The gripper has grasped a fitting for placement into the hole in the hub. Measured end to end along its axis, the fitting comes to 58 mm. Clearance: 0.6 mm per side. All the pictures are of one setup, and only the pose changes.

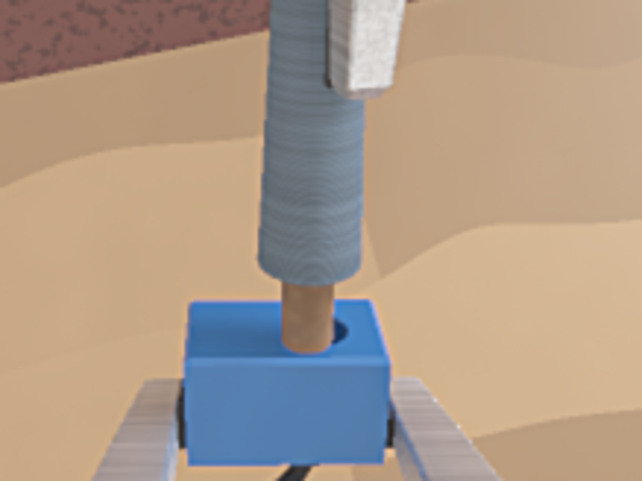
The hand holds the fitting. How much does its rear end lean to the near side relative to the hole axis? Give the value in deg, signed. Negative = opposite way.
1

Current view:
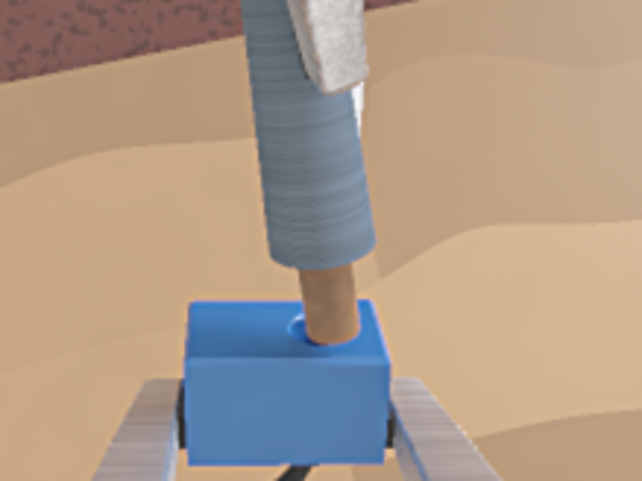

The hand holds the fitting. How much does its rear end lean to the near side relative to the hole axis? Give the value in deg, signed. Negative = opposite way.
-2

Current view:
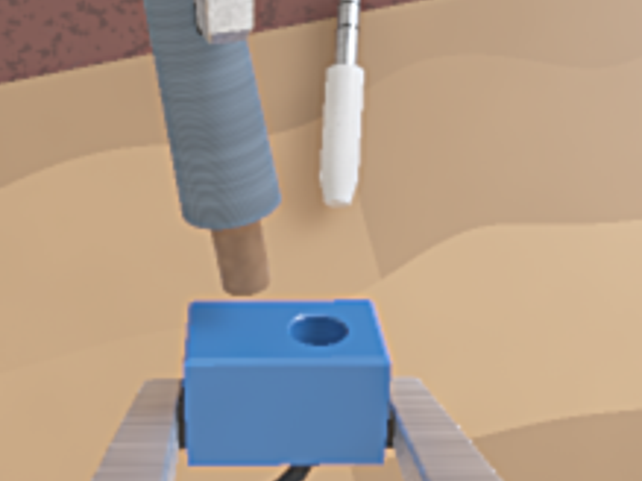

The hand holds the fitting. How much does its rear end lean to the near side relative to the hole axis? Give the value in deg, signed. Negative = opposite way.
3

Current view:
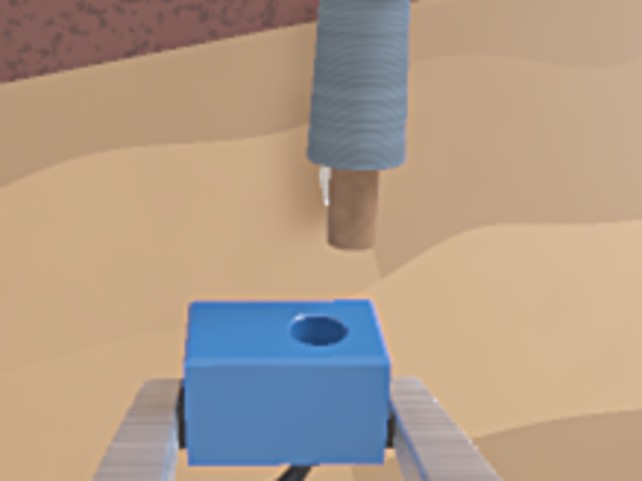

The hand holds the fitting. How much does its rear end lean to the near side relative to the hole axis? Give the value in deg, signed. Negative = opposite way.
-7

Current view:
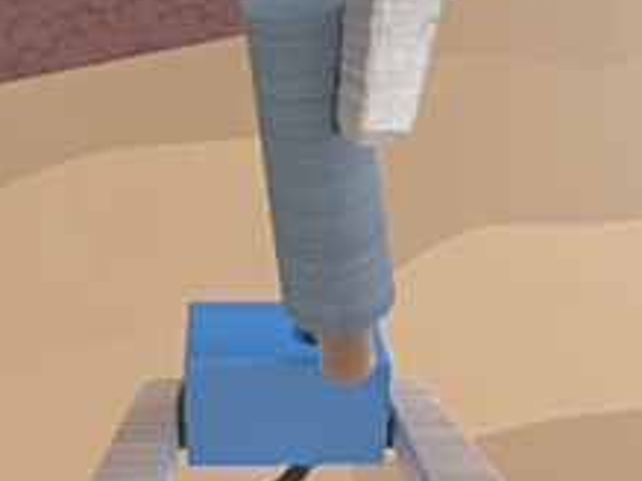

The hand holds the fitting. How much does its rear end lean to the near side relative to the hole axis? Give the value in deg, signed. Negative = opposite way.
15

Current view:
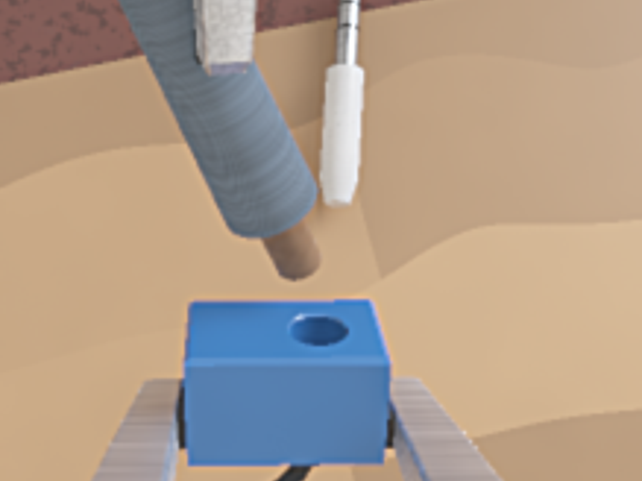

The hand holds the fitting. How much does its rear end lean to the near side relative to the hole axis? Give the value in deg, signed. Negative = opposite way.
18

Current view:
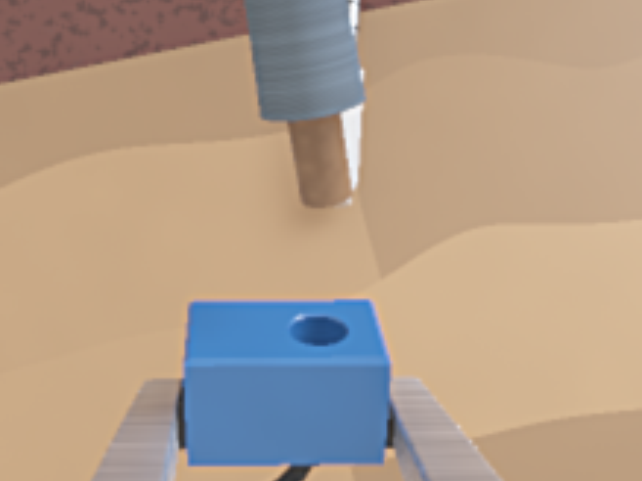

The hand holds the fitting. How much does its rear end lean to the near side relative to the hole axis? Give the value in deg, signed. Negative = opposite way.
-5

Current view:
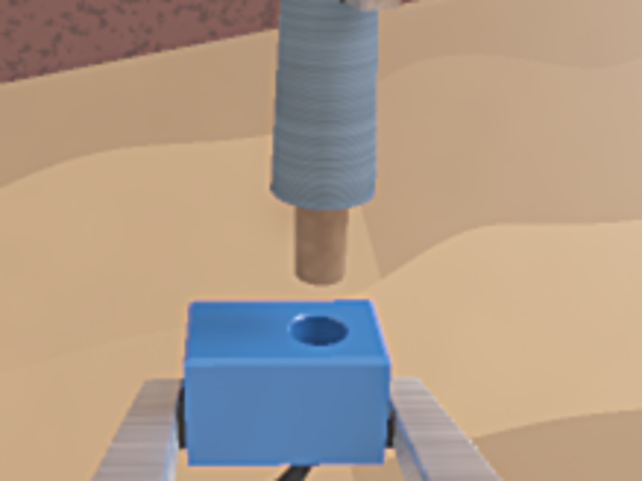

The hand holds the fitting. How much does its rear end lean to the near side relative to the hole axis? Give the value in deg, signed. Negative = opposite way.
0
